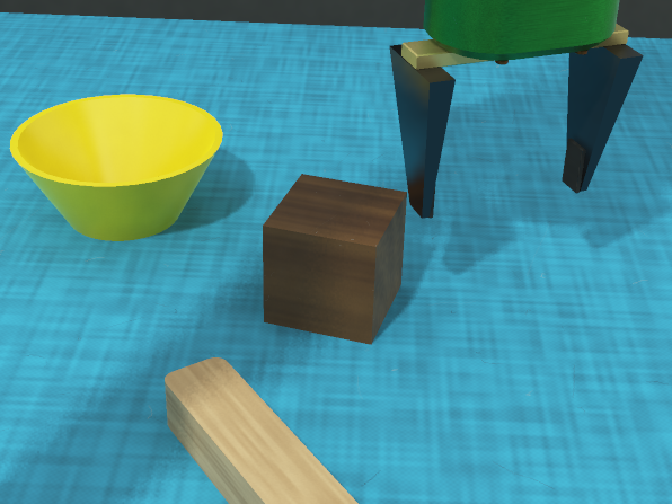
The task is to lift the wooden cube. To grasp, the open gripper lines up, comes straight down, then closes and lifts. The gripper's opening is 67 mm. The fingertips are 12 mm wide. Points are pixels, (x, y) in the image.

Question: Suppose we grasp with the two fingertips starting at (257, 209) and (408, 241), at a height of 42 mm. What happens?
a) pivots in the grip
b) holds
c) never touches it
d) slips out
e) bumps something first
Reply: b
